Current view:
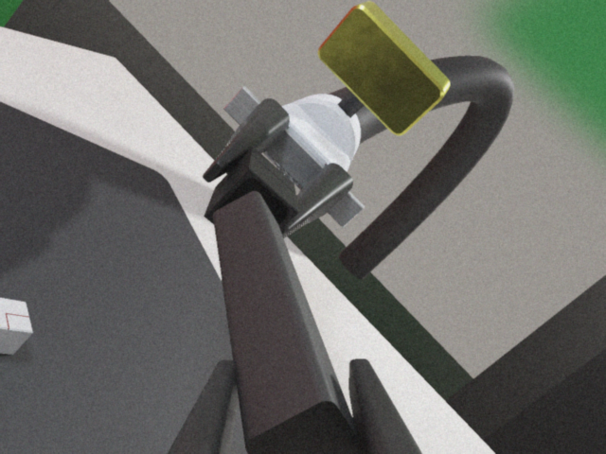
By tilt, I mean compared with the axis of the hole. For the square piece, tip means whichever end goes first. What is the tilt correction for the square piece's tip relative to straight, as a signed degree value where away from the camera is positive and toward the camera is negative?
+6°

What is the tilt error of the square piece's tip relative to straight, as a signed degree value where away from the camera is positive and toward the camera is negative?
-6°

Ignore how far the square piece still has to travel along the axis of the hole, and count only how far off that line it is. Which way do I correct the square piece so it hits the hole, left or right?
right

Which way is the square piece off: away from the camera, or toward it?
toward

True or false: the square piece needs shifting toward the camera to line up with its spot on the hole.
False

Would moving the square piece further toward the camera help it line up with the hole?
No

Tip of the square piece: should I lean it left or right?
Right.

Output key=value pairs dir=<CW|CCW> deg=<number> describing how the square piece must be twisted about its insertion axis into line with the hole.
dir=CCW deg=19

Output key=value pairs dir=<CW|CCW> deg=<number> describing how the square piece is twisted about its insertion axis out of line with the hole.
dir=CW deg=19

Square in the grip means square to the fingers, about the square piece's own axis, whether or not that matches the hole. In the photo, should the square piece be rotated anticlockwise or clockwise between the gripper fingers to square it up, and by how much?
It should be rotated 26° clockwise between the fingers.
